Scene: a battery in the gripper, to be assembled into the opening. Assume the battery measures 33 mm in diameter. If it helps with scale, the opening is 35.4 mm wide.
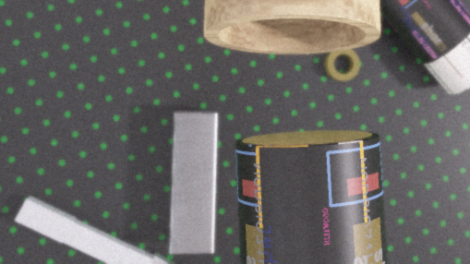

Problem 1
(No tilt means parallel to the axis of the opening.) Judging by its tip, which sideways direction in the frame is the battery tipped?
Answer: Left

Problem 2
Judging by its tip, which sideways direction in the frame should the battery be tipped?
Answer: Right

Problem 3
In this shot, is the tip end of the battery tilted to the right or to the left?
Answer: It's tilted to the left.

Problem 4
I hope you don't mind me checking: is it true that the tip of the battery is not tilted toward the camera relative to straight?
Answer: No

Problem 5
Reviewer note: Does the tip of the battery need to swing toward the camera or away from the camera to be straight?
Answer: The tip needs to swing 10° away from the camera.

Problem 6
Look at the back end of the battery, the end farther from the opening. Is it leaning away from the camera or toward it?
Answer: Away

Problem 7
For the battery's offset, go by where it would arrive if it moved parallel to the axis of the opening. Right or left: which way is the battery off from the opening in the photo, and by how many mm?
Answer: Right, 3.3 mm

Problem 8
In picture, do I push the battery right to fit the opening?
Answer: No
